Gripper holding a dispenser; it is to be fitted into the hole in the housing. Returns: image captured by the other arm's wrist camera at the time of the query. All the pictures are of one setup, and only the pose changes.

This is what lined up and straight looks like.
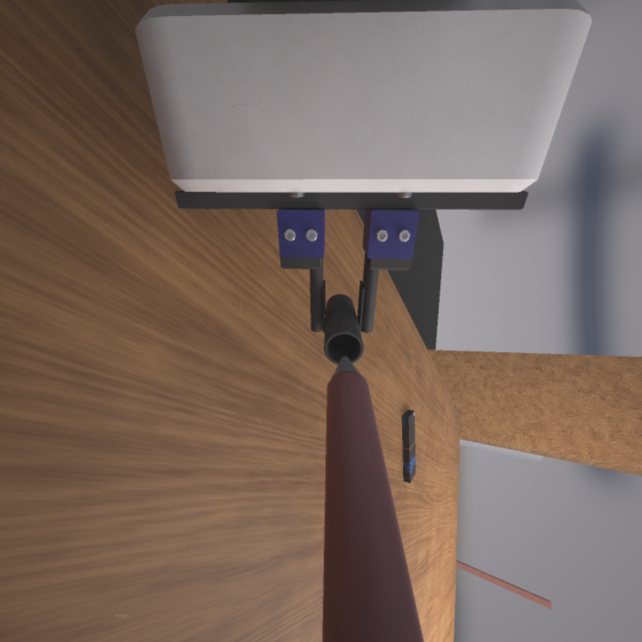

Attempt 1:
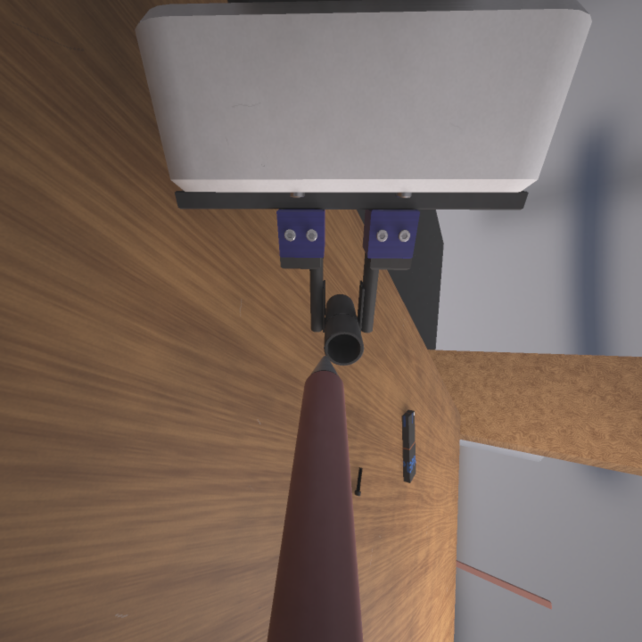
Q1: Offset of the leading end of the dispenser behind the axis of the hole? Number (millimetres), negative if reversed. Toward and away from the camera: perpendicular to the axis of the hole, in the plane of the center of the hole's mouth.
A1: 2.0
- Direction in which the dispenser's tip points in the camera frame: [0.03, -0.40, 0.92]
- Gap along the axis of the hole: 3.4 mm

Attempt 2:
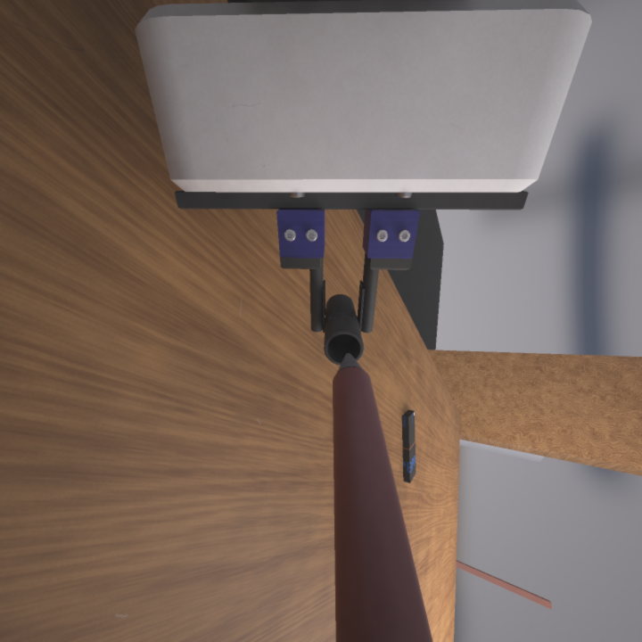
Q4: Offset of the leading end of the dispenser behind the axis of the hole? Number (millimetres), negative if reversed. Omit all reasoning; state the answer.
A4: 2.7
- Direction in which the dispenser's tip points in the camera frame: [0.03, -0.40, 0.92]
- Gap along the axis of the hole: 0.8 mm

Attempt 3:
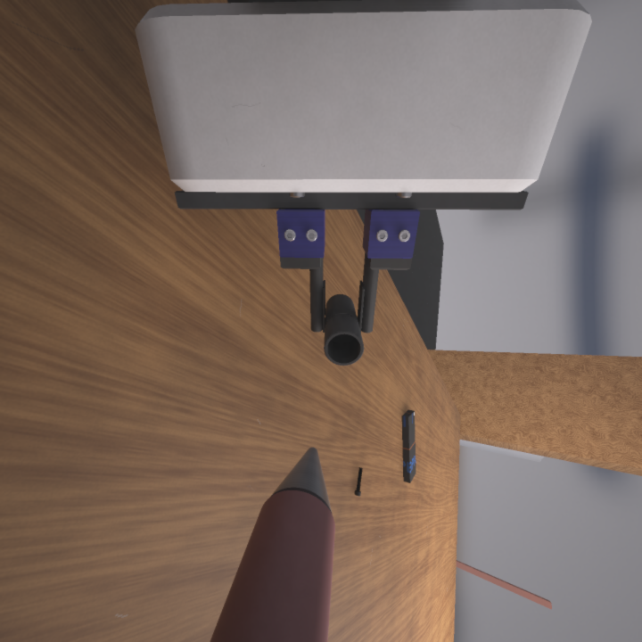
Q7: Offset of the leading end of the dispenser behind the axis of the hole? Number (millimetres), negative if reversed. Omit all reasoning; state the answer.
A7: 0.9
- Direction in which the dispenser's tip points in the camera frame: [0.12, -0.18, 0.98]
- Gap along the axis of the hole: 46.1 mm

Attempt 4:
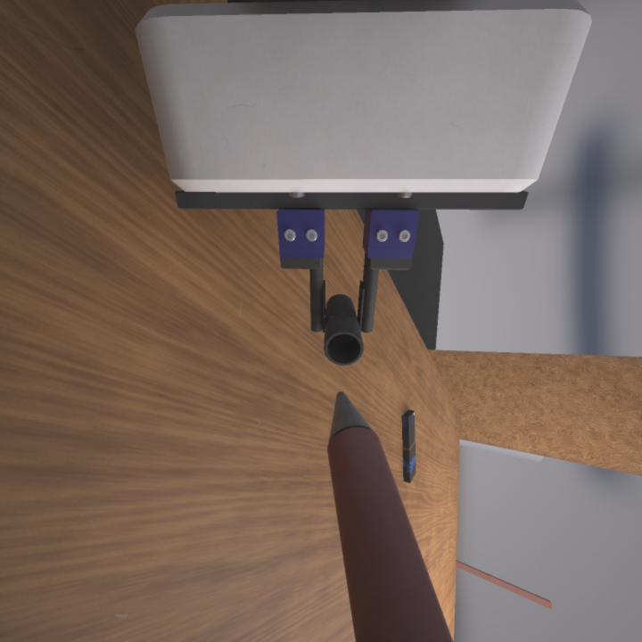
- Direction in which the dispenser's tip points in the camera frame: [-0.11, -0.45, 0.89]
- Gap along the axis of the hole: 26.9 mm

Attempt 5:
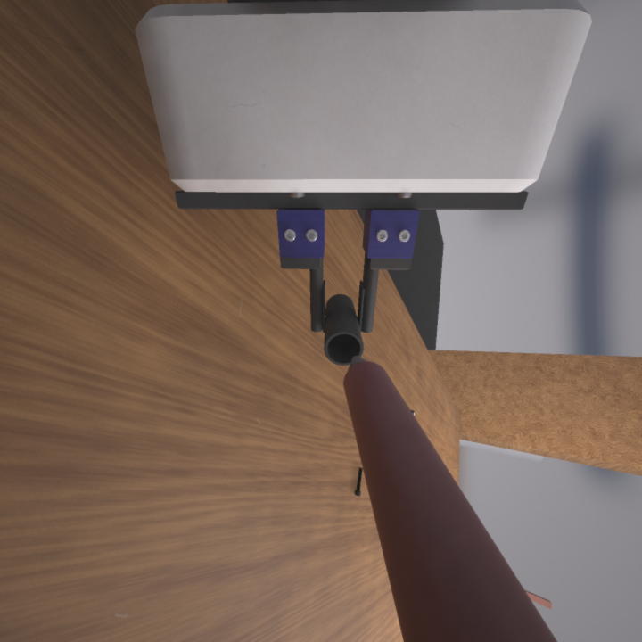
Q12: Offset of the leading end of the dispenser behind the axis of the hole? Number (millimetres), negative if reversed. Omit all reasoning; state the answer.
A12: -2.3
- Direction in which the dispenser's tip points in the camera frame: [-0.03, -0.24, 0.97]
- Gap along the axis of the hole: 11.6 mm

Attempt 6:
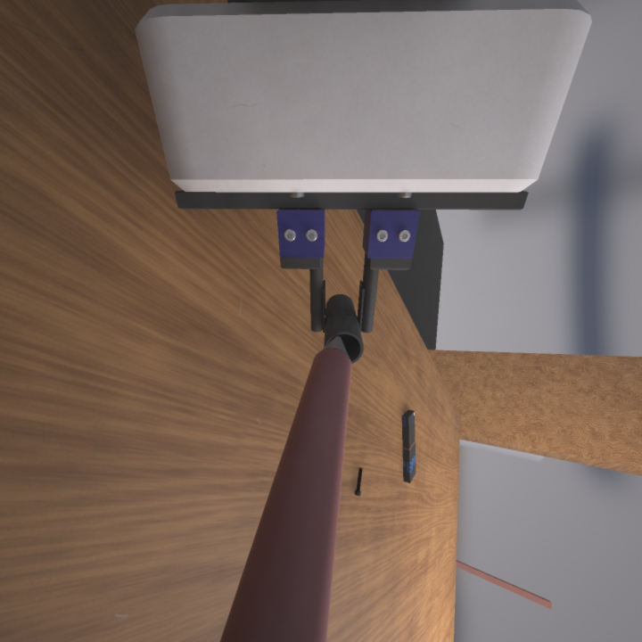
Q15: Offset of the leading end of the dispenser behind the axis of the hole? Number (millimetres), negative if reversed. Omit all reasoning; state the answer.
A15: -4.8
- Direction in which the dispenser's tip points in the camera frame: [0.16, -0.43, 0.89]
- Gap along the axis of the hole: 0.3 mm

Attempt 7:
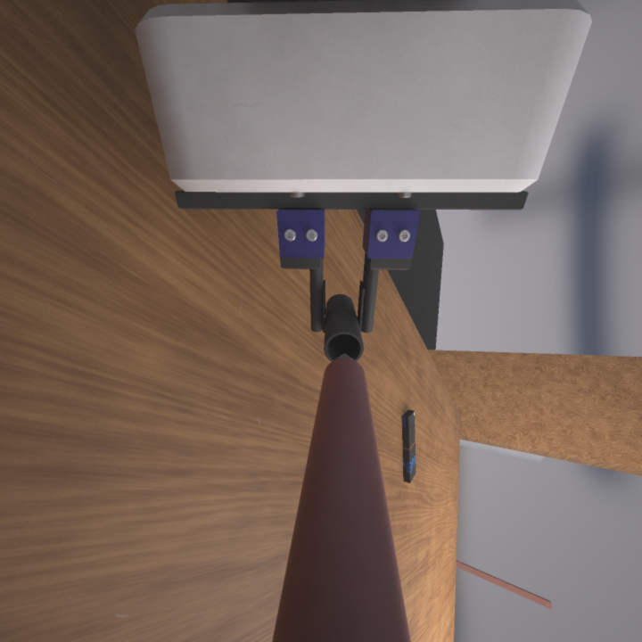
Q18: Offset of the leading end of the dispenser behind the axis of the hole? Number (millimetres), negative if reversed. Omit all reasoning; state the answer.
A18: 0.0
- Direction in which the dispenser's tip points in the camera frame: [0.09, -0.23, 0.97]
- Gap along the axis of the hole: 5.7 mm
